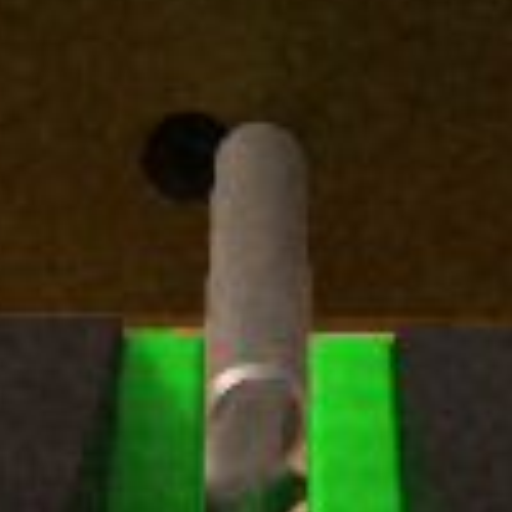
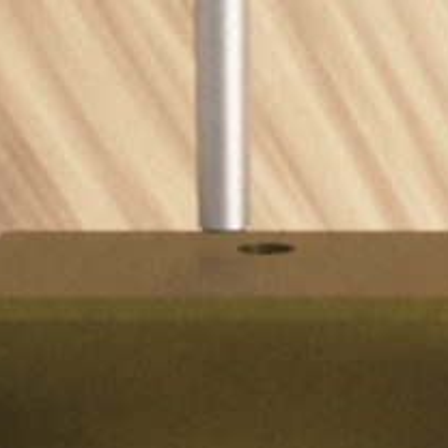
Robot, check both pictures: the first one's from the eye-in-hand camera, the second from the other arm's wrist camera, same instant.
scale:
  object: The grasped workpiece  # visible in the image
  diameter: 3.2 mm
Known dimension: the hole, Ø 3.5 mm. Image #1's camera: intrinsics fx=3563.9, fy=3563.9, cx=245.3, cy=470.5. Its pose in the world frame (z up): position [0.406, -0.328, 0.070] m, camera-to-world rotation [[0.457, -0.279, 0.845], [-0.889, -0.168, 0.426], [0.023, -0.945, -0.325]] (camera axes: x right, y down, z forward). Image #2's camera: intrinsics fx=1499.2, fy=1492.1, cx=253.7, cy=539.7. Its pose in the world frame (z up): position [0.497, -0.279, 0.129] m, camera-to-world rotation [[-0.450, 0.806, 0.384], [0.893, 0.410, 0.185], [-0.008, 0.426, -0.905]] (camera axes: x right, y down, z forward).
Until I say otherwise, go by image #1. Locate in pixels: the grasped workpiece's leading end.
[260, 163]

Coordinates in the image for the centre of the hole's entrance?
[190, 157]

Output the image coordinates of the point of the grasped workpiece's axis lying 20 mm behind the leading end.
[257, 342]

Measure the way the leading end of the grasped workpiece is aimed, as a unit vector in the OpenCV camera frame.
[0.01, -0.35, 0.94]

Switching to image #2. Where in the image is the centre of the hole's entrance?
[266, 248]

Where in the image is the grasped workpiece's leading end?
[223, 229]

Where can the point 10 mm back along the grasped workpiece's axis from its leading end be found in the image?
[222, 56]

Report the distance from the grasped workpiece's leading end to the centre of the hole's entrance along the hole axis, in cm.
0.12

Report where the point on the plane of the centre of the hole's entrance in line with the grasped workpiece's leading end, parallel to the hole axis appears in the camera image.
[224, 249]

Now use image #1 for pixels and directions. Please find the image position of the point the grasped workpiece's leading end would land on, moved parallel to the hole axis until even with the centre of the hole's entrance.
[260, 154]

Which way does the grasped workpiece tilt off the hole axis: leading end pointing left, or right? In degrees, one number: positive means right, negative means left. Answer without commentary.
0

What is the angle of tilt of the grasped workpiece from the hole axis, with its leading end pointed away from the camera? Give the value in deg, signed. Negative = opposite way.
+1
